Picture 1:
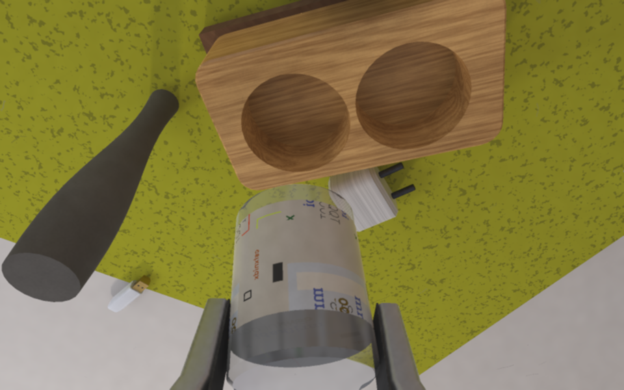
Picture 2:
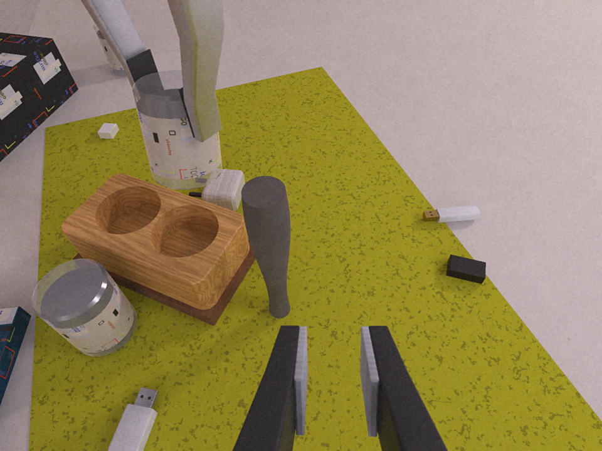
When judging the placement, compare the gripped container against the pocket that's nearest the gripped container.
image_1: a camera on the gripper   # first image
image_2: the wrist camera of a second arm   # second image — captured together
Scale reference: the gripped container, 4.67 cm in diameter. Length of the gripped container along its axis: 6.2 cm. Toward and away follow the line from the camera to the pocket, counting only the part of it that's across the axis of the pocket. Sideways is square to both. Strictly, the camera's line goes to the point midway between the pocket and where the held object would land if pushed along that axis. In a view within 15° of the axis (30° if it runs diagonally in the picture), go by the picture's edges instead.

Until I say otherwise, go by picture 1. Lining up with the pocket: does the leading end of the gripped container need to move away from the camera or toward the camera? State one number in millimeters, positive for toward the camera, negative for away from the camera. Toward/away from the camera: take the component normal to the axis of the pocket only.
18.0
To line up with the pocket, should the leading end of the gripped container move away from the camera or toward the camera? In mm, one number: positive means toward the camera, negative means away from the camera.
18.0
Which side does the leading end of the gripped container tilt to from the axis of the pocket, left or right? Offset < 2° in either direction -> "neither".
left
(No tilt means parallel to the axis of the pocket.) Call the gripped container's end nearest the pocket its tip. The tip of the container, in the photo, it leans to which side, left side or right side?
left
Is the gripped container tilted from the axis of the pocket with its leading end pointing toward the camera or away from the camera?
toward
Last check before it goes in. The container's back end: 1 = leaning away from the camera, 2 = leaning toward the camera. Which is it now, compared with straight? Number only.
1
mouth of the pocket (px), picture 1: x=295, y=126
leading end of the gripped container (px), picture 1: x=295, y=220
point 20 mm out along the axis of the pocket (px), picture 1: x=293, y=149
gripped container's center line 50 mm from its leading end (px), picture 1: x=302, y=343
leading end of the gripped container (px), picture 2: x=188, y=172
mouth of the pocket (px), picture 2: x=185, y=229
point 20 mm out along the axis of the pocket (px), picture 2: x=178, y=212
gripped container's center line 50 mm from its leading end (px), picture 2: x=176, y=101
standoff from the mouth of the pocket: 44.6 mm
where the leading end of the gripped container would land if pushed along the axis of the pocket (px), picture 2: x=202, y=214
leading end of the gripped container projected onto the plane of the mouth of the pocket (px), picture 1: x=299, y=160
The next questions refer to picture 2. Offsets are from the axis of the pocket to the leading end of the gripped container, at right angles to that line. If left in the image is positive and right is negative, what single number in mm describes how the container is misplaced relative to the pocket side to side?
-15.7 mm
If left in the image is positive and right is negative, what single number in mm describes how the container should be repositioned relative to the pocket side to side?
+15.7 mm
